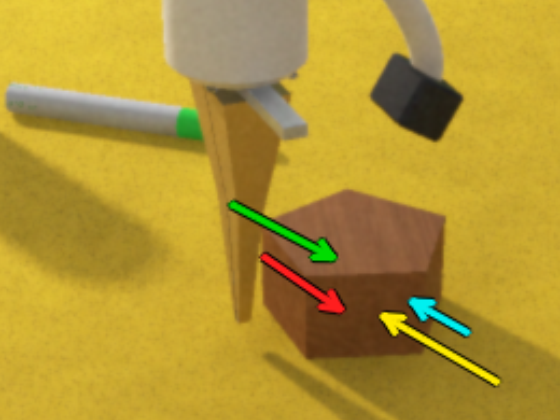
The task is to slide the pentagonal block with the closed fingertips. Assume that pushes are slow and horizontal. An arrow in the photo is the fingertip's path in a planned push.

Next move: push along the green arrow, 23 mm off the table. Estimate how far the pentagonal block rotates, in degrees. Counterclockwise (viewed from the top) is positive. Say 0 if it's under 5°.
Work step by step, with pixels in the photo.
The push goes from (232, 204) to (332, 257).
In the photo, it goes mostly right.
The center of mass is at (356, 274). Projected to the push's height, it's at (356, 269).
The push's line passes through the center of mass.
Pushing right, through the center of mass, slides it with almost no turn.
Answer: 0
